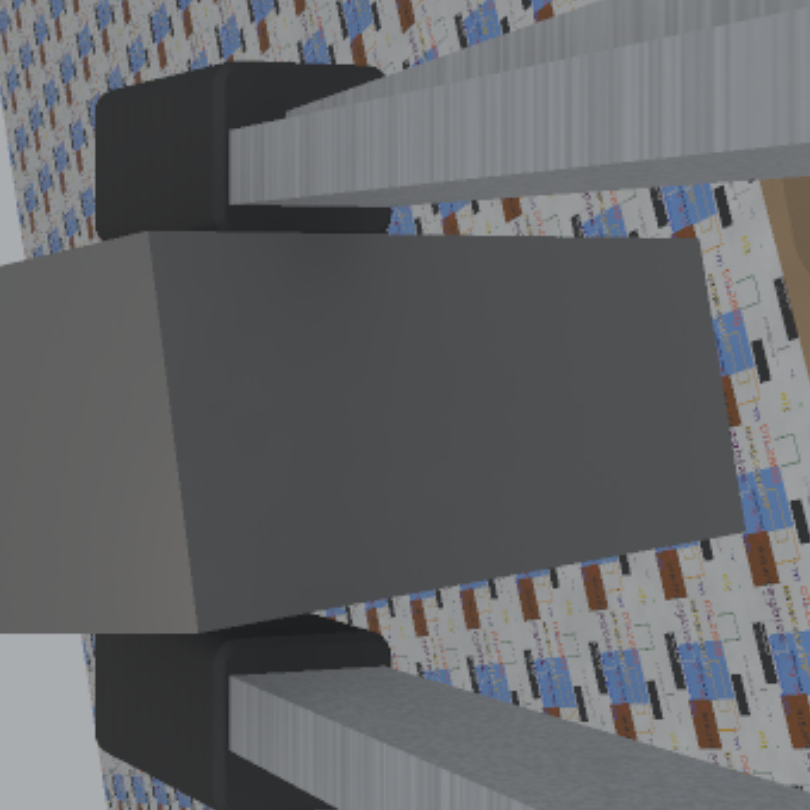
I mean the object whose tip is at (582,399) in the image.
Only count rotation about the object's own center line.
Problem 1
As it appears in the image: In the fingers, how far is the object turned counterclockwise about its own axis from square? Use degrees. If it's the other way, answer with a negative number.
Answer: 9

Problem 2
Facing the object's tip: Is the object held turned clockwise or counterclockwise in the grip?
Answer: Clockwise

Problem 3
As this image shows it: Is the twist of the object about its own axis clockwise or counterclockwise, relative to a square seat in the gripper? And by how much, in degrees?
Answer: Counterclockwise, 9°

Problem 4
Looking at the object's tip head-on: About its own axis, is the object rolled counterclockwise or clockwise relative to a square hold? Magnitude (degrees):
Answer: Clockwise, 9°
